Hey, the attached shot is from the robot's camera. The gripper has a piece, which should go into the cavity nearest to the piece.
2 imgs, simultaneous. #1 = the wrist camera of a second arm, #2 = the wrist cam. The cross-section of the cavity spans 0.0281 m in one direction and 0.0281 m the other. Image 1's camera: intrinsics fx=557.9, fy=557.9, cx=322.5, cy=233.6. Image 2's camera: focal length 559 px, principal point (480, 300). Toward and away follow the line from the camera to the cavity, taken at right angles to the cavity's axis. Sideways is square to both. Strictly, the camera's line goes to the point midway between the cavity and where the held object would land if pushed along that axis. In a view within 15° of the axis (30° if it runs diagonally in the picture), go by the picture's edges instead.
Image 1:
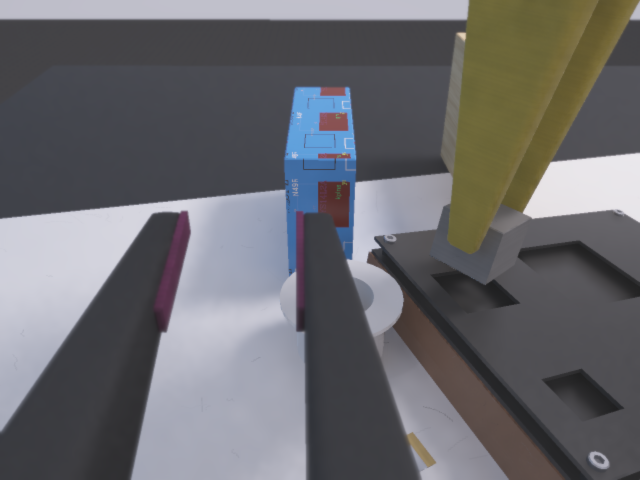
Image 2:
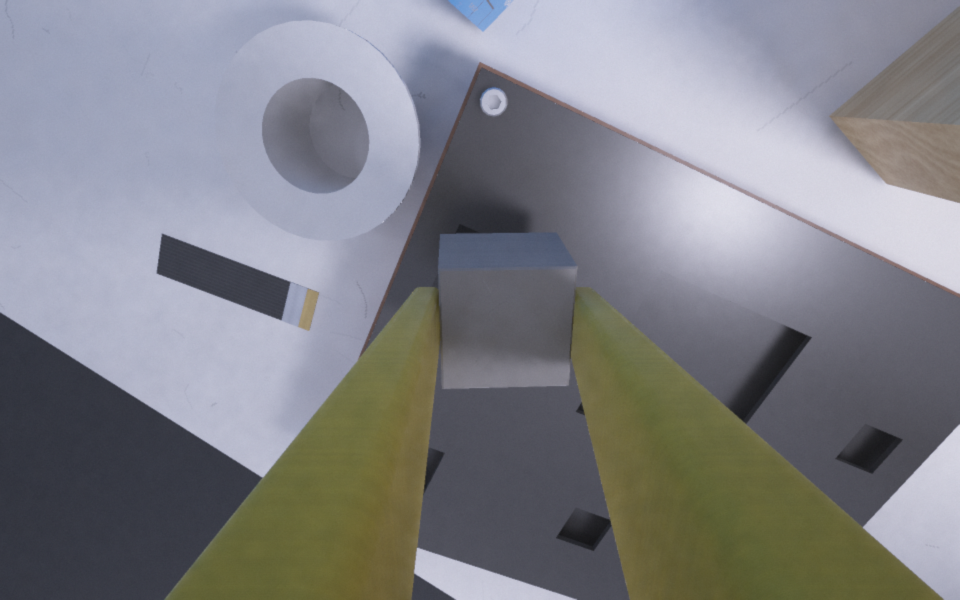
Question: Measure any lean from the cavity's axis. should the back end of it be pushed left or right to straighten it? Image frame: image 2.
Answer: left
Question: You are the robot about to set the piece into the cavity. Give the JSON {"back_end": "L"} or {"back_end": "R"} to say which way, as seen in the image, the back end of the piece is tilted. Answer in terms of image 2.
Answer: {"back_end": "R"}
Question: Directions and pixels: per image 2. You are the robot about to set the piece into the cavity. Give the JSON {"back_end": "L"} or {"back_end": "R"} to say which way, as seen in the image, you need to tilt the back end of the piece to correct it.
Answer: {"back_end": "L"}
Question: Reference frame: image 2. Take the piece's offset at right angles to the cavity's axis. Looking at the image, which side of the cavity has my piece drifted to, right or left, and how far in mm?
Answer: Right, 2.7 mm
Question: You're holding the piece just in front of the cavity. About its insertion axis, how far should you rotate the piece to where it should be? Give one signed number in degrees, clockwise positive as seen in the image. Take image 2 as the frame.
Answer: +24°
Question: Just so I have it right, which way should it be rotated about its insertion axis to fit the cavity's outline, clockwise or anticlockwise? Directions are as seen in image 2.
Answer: Clockwise
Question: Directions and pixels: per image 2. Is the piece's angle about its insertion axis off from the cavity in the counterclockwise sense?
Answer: Yes.
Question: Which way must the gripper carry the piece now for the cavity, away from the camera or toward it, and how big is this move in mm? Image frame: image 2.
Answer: Away from the camera, 5.6 mm.
